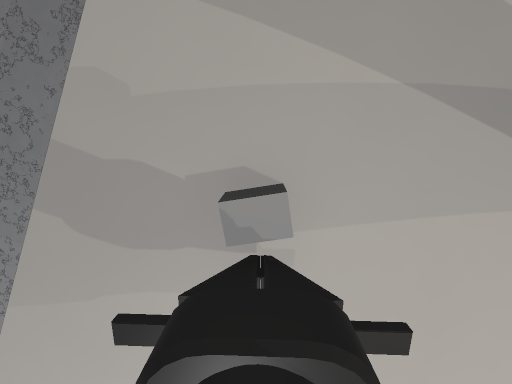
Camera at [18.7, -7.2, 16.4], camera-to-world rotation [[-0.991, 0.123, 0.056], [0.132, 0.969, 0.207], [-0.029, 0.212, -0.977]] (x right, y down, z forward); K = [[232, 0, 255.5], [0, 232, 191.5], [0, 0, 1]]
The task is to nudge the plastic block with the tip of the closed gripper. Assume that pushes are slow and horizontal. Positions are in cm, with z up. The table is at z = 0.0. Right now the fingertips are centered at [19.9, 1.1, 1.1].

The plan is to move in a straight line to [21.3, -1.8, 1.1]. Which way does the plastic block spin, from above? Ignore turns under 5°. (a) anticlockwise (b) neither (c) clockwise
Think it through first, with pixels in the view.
The push goes from [260, 260] to [235, 225].
In the view, it goes mostly up.
The center of mass is at [256, 212].
The push's line passes left of the center of mass.
Pushing up, left of the center of mass, turns it clockwise.
Answer: c

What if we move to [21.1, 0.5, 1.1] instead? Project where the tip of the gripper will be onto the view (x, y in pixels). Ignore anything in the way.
[242, 255]

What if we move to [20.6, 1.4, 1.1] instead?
[251, 265]

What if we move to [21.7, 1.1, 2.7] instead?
[233, 274]

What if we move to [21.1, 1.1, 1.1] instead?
[244, 262]
